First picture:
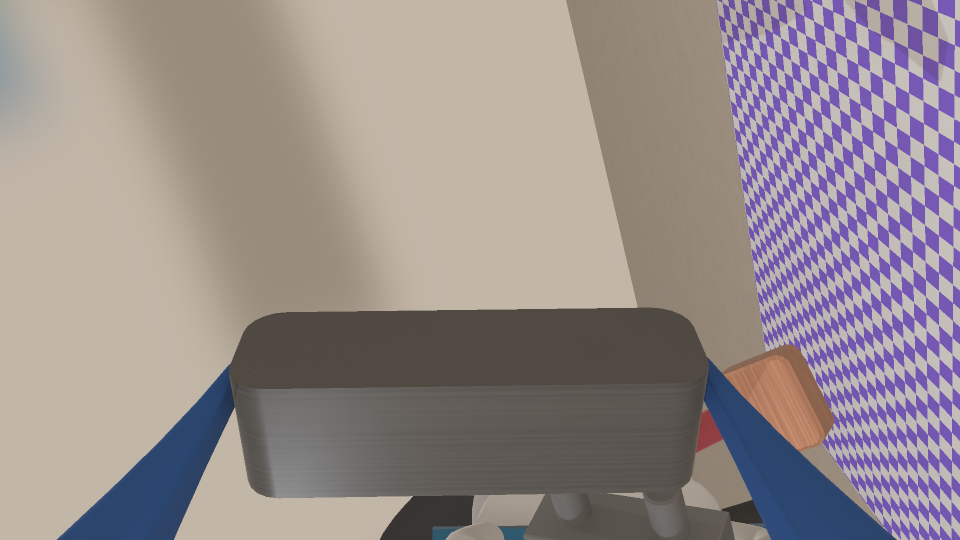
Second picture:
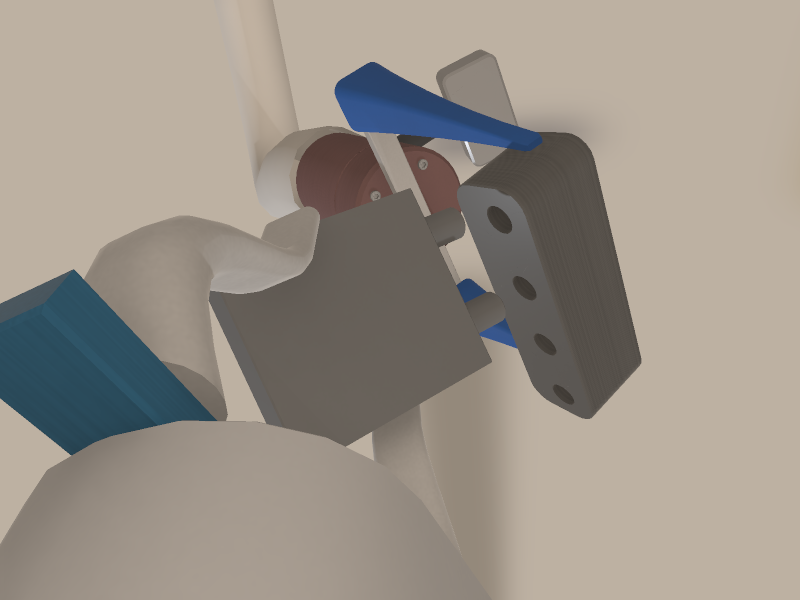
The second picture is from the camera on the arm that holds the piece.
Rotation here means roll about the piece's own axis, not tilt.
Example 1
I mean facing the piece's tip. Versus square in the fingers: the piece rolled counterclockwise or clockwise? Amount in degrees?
Clockwise, 29°
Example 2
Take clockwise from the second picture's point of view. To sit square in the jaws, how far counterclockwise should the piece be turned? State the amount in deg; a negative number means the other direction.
-29
